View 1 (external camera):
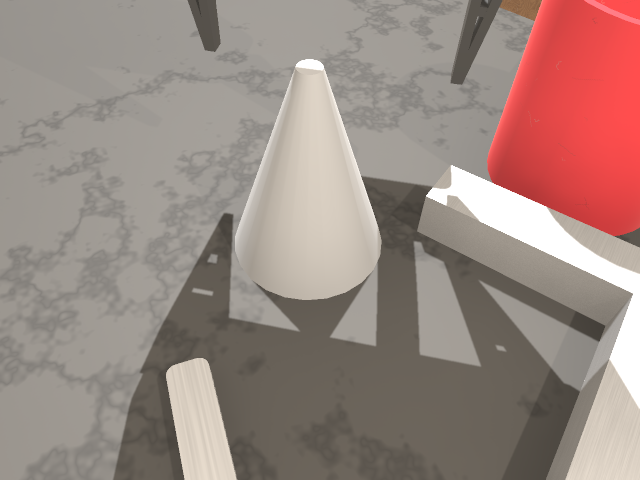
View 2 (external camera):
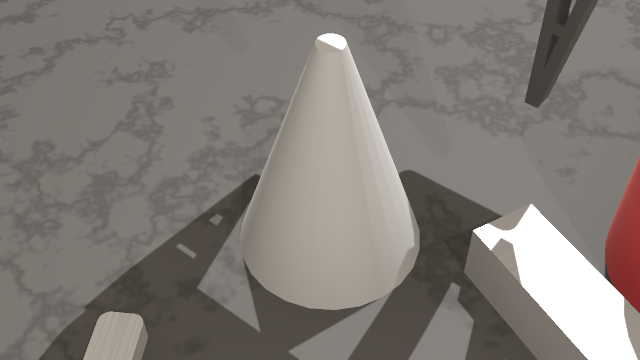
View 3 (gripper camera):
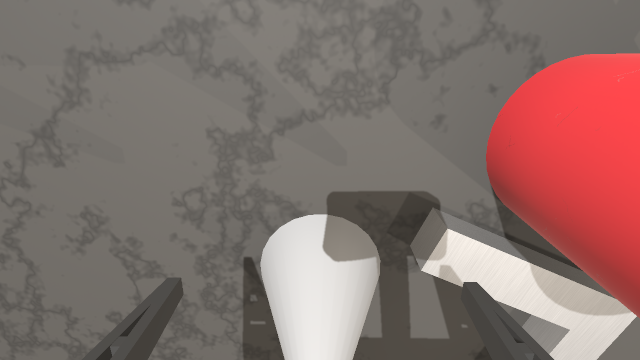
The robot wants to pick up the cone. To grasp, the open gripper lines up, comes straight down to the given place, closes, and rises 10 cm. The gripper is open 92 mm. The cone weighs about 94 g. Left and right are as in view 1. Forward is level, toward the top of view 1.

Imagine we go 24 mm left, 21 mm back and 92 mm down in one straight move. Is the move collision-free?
No.
